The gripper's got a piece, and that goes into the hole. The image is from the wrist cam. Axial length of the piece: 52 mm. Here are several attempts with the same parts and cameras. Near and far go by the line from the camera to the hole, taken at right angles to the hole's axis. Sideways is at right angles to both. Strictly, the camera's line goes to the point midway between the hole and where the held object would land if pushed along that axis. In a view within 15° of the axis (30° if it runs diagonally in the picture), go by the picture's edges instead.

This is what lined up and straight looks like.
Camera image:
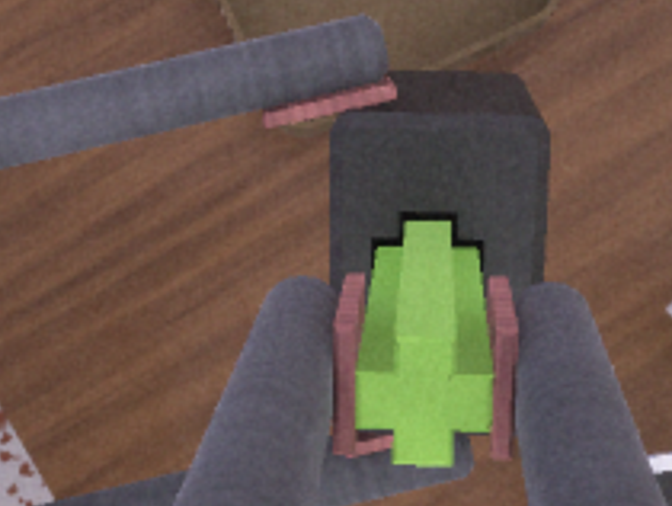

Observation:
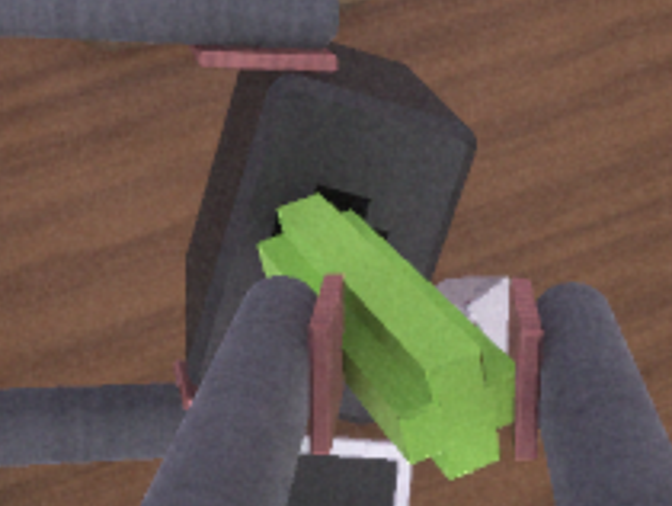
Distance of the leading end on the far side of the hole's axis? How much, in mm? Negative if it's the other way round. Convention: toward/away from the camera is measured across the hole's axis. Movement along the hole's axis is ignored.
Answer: -1.8
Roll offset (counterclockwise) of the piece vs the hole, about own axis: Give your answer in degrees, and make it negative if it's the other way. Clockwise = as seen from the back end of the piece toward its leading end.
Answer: 31
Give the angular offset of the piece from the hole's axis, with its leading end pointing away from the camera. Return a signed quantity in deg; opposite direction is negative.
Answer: -8
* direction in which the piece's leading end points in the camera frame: [-0.37, -0.37, 0.85]

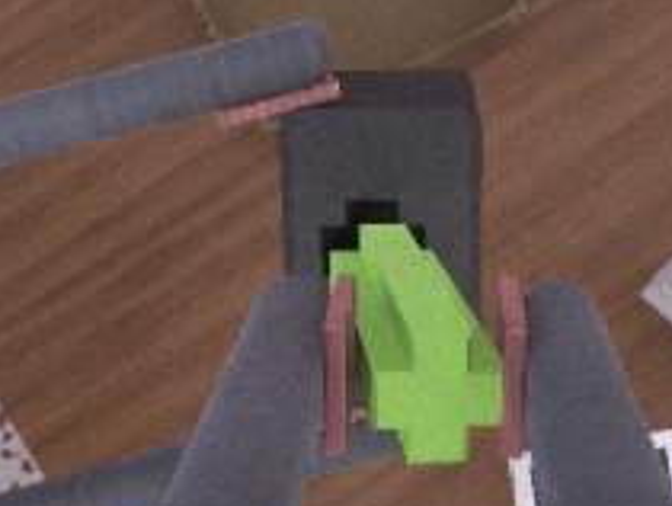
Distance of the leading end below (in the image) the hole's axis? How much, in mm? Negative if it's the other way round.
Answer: -1.1
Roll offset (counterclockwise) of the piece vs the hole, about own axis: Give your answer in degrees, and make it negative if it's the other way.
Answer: -2
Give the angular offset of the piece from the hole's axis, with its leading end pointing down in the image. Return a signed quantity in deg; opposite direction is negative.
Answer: 1
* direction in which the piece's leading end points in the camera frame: [-0.12, -0.26, 0.96]

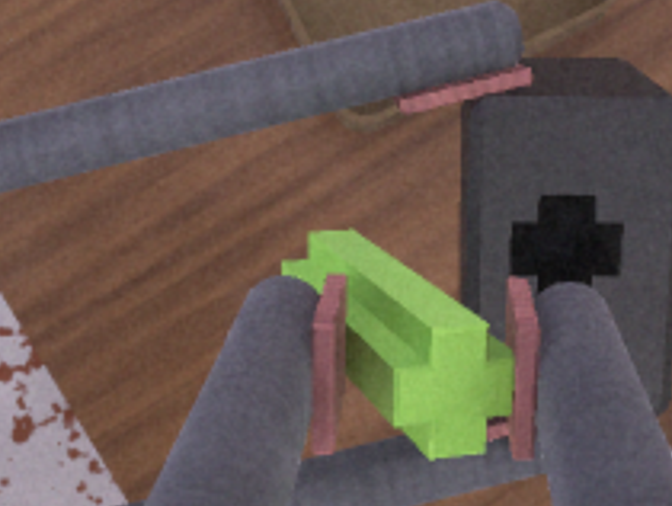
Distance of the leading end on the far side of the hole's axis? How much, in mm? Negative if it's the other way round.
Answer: 1.5
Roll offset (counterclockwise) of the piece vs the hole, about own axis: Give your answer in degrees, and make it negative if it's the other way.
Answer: -1
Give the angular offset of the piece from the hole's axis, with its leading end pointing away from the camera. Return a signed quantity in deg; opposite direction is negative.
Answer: 1
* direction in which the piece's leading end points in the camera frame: [-0.30, -0.23, 0.93]

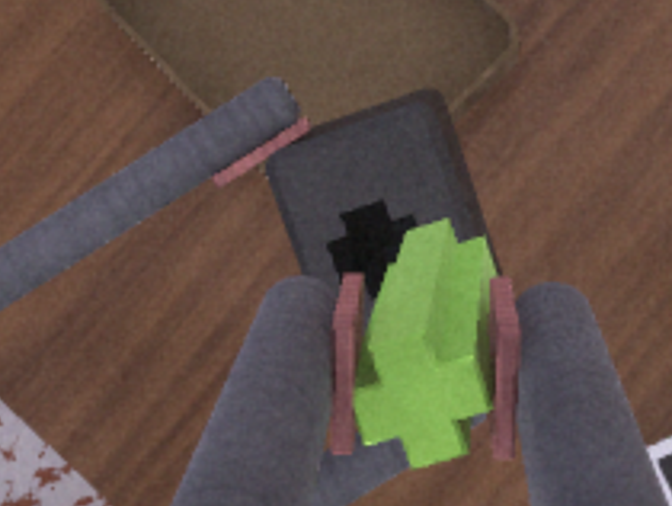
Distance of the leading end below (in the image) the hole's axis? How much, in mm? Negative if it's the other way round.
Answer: -3.9
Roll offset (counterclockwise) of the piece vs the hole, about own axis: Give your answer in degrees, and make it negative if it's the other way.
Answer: 0
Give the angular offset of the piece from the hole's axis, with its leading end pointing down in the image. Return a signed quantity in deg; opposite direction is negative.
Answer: -4
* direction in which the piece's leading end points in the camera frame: [0.10, -0.27, 0.96]

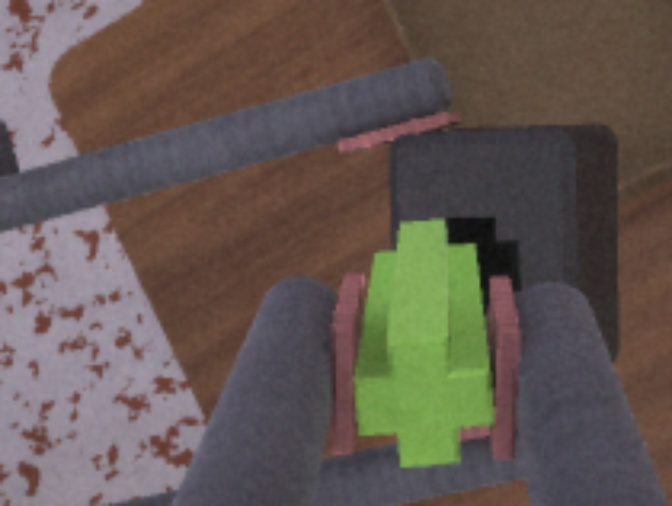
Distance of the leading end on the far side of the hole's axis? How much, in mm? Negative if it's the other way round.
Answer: -1.4
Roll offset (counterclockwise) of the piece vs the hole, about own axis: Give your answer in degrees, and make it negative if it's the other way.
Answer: 3
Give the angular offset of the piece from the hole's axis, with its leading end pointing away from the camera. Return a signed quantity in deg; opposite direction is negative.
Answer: 10
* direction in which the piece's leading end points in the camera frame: [0.04, -0.28, 0.96]

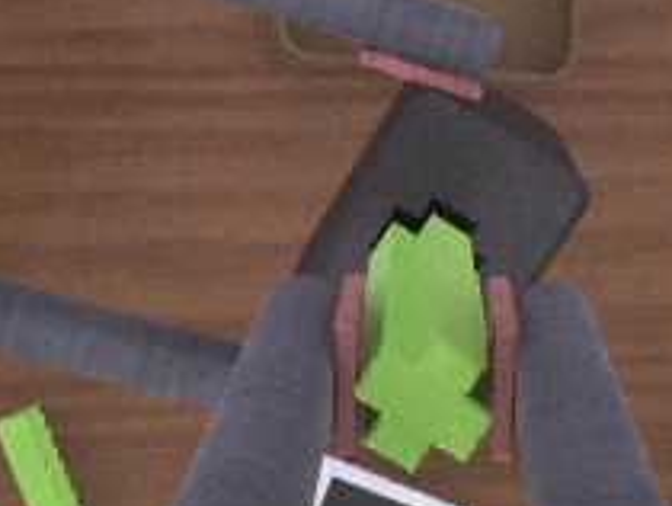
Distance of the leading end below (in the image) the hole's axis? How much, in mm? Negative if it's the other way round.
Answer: -1.6
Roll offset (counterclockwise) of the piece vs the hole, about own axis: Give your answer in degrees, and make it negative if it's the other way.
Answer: -1
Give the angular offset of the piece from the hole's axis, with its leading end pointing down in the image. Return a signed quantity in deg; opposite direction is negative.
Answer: -1
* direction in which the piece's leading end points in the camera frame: [0.03, -0.29, 0.96]

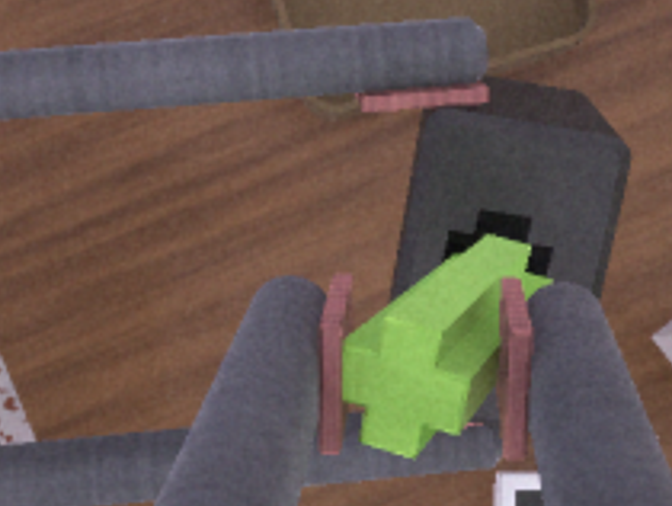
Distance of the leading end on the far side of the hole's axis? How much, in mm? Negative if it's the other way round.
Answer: 0.1
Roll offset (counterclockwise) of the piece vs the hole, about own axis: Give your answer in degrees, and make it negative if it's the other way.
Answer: -2
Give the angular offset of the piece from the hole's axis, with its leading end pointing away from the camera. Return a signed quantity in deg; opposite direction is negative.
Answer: 7
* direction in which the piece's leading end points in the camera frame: [0.29, -0.20, 0.94]
